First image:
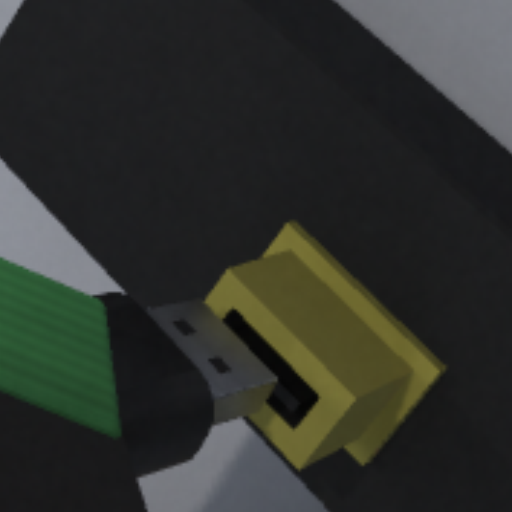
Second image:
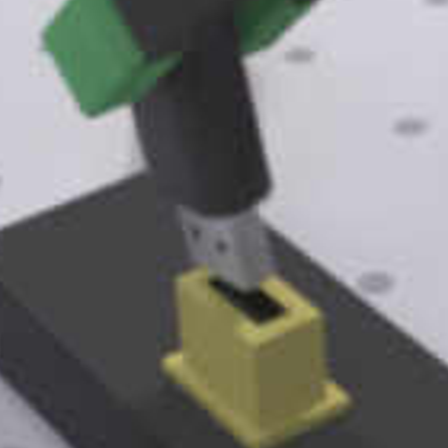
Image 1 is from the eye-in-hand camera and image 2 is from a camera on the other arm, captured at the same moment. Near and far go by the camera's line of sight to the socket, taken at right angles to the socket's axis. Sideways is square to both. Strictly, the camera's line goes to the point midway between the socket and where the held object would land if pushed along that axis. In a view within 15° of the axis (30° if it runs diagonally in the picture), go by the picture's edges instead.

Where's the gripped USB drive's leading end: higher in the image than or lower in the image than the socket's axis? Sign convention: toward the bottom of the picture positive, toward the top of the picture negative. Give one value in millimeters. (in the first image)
-2.5

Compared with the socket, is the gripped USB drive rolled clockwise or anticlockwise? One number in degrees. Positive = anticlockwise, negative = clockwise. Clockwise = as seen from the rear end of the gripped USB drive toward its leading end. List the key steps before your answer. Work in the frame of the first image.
Across its leading end, its midline runs from [190, 312] to [270, 396]
Matched to the socket, that would run from [192, 308] to [268, 399]
So it's rolled about 4° anticlockwise
Final answer: 4

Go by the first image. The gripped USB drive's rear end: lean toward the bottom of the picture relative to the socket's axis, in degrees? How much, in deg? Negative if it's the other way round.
-4

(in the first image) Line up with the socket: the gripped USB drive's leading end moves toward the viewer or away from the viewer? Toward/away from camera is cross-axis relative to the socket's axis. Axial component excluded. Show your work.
The first image: leading end at [229, 353], socket at [262, 367]
The second image: leading end at [233, 269], socket at [247, 296]
Let g be the gap along the axis, d the offset away from the first image's camera, and s the offset downward in the first image
s ≈ -2.5 mm
In the first image it looks 2.5 mm out along the axis: 0.54 g + 0.84 d + 0.01 s = 2.5
In the second image it looks 3.5 mm out along the axis: 0.81 g - 0.05 d - 0.59 s = 3.5
Solving: g = 2.6 mm, d = 1.3 mm
Final answer: toward

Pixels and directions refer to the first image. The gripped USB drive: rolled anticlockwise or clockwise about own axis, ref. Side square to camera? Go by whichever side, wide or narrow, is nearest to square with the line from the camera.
anticlockwise

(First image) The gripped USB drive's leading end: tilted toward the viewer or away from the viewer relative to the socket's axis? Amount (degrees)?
7 deg toward

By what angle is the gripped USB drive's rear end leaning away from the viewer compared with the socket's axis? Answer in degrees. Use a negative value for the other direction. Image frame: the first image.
7
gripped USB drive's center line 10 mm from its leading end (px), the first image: [162, 371]
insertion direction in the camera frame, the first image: [0.63, 0.00, 0.78]
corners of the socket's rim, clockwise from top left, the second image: [204, 281], [236, 266], [292, 312], [258, 327]
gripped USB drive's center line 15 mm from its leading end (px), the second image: [207, 167]
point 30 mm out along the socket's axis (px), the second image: [229, 89]
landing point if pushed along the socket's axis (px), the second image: [234, 286]
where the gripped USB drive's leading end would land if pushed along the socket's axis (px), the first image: [242, 348]

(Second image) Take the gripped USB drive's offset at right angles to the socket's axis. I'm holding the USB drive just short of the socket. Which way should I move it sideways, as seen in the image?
Right.

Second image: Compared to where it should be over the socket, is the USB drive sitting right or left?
left
